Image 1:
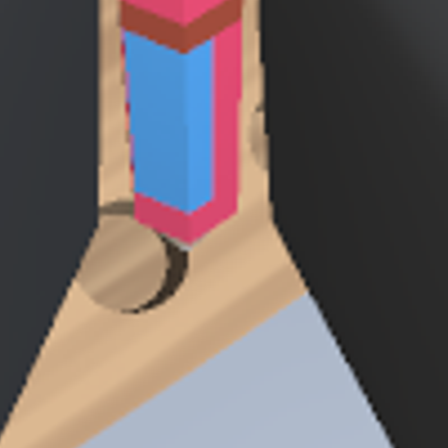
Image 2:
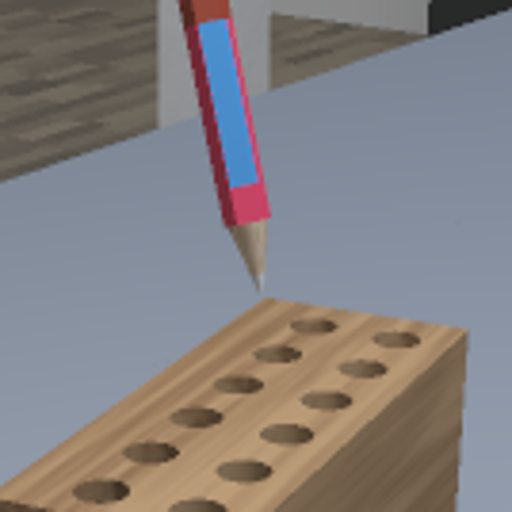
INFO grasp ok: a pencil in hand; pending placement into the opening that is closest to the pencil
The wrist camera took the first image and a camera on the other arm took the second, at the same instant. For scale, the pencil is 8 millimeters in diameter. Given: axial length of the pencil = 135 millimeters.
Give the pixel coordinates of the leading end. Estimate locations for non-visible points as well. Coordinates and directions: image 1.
[185, 246]

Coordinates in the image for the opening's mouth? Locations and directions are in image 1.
[129, 256]

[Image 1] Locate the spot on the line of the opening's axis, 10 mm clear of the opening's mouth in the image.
[134, 253]

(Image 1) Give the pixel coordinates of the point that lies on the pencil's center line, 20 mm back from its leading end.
[182, 146]

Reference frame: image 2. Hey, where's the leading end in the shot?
[261, 291]

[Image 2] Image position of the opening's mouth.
[244, 471]

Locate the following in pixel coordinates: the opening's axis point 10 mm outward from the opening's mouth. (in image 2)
[245, 418]

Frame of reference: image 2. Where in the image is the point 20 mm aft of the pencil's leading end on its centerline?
[237, 172]

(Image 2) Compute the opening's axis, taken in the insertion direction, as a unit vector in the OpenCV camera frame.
[0.01, 0.88, 0.47]

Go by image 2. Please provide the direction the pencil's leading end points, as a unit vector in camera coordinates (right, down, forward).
[0.21, 0.95, 0.23]

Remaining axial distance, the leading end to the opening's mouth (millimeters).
32 mm

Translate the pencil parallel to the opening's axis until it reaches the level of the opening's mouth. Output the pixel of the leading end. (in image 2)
[258, 467]

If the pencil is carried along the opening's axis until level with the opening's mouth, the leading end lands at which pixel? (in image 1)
[164, 255]

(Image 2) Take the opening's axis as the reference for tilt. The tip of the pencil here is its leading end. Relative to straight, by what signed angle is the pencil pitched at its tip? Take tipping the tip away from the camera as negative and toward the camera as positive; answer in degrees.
+14°

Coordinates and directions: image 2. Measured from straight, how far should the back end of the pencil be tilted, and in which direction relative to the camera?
14°, toward the camera

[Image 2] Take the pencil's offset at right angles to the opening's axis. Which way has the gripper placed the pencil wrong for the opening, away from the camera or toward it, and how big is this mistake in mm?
Away from the camera, 2 mm.

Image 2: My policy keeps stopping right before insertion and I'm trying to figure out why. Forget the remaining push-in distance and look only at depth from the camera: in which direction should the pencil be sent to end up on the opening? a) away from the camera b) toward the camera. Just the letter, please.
b
